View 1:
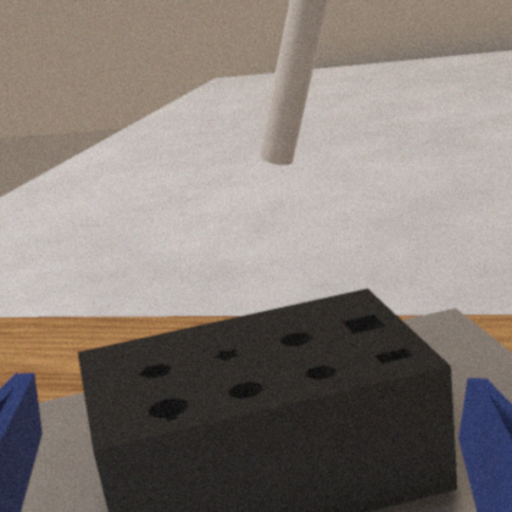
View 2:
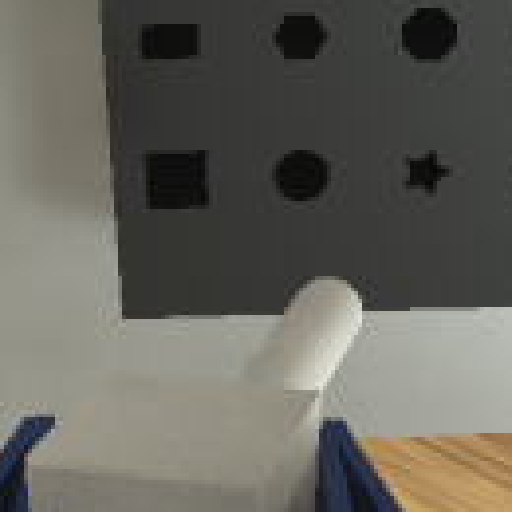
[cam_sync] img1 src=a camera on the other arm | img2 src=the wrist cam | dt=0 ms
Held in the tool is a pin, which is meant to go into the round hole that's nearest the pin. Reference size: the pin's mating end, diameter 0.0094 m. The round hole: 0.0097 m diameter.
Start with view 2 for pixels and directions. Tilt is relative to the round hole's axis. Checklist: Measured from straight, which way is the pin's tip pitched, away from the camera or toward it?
The tip is pitched 13° away from the camera.
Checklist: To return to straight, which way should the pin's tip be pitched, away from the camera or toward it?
The tip should be pitched 13° toward the camera.
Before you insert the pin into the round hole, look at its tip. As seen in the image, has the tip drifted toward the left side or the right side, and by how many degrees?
The right side, 14 degrees
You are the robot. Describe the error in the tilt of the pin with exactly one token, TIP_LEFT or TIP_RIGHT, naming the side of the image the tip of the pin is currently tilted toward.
TIP_RIGHT
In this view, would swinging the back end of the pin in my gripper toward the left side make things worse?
Yes
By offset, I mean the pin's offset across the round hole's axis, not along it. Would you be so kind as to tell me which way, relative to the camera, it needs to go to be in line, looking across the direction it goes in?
Away from the camera
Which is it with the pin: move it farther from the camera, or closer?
Move it farther from the camera, 4 mm.
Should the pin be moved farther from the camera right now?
Yes
